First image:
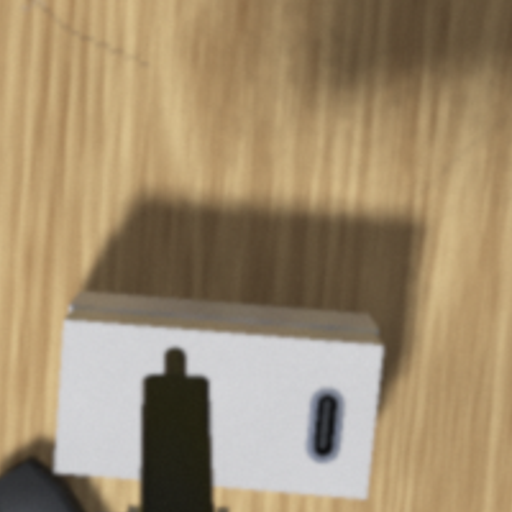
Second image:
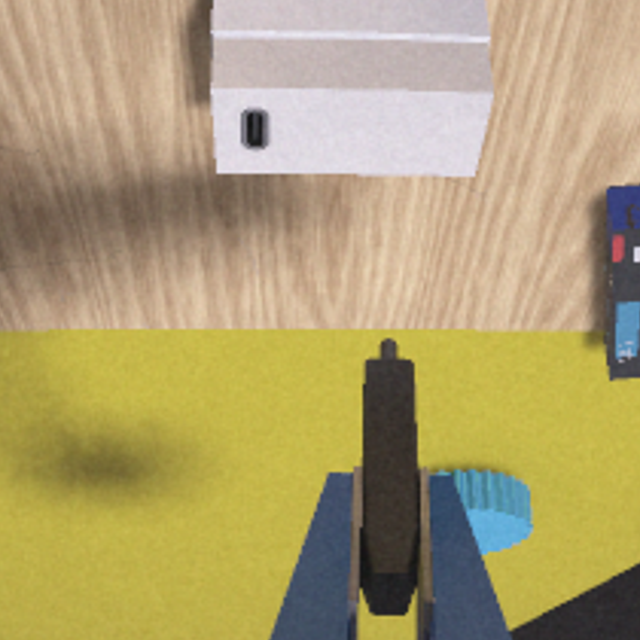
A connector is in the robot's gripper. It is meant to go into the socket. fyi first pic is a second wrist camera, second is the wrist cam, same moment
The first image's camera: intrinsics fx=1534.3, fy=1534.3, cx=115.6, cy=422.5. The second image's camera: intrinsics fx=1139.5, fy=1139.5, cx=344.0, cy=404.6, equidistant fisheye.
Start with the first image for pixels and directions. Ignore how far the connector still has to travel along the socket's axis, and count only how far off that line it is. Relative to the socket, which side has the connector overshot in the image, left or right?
Left
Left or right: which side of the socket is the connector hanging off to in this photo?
left
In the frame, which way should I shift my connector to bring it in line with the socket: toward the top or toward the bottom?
bottom
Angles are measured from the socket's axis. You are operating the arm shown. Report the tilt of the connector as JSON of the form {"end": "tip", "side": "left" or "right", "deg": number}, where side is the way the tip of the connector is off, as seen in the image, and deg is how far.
{"end": "tip", "side": "left", "deg": 2}
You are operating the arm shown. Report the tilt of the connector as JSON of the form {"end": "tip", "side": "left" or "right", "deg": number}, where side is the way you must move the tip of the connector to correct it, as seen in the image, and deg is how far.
{"end": "tip", "side": "right", "deg": 2}
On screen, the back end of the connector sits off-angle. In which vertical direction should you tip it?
Up
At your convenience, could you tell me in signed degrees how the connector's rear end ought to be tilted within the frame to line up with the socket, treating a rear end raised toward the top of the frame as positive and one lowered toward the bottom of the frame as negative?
+26°
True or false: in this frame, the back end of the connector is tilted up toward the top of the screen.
False
